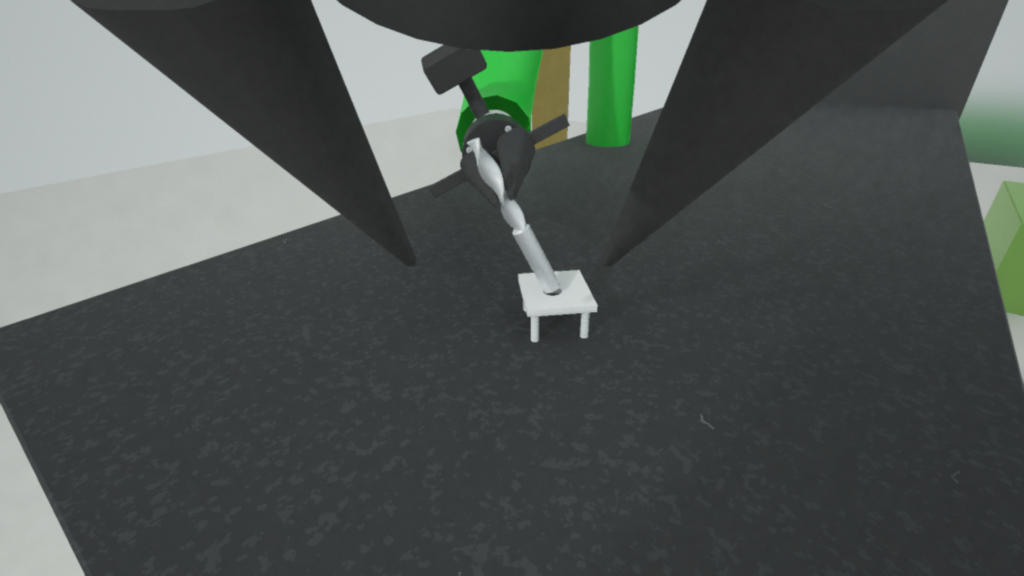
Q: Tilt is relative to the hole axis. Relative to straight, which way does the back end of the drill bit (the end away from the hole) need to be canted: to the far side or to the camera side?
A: Far side

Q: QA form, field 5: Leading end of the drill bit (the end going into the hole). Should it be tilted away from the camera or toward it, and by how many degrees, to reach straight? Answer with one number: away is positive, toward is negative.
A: -3°

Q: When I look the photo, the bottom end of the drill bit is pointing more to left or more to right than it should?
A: right

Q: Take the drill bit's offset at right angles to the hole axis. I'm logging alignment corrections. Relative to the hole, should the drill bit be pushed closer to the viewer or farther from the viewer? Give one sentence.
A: It should be pushed farther from the viewer.
